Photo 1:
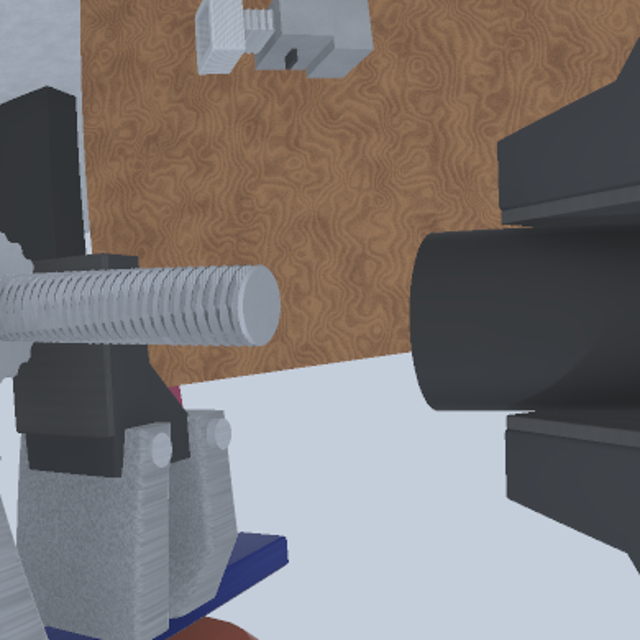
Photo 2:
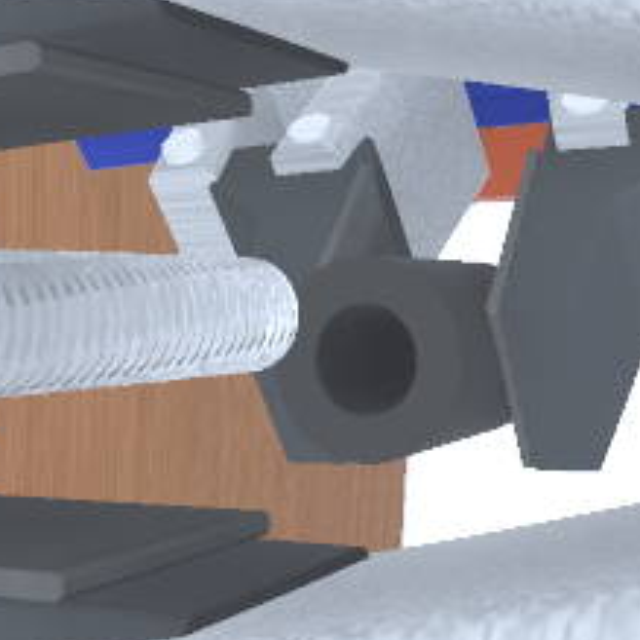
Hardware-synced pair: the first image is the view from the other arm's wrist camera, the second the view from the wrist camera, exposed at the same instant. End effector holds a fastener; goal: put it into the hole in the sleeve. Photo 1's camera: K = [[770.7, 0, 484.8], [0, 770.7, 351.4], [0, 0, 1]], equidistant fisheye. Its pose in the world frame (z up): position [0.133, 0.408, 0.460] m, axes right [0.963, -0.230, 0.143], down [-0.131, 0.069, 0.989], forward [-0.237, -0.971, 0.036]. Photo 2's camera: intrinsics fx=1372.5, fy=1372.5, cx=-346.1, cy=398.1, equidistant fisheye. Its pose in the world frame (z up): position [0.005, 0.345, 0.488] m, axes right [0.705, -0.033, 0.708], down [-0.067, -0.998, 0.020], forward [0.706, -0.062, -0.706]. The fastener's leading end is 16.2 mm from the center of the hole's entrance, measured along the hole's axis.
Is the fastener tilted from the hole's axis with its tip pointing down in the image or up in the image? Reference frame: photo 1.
Down

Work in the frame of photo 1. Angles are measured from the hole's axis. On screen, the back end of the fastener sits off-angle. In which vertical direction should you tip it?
Down
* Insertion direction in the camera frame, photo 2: [0.78, -0.06, 0.62]
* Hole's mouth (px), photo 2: (365, 359)

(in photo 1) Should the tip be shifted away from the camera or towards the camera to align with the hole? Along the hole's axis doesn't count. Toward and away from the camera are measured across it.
Away
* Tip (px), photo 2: (252, 313)
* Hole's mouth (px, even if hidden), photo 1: (438, 321)
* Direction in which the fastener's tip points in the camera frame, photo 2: [0.80, -0.06, 0.59]
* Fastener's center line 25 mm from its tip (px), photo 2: (36, 322)
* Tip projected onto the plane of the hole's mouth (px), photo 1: (424, 298)
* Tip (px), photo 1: (262, 305)
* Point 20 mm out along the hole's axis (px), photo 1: (249, 327)

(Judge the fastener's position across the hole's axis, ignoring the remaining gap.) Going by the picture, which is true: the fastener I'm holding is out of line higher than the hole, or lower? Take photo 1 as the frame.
higher

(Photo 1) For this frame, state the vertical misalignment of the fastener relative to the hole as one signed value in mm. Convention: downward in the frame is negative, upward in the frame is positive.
+2 mm
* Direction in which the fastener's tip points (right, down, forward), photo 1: [0.97, 0.02, -0.23]
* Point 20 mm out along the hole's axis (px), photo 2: (255, 372)
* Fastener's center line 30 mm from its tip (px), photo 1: (42, 307)
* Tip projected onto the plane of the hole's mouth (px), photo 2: (340, 310)
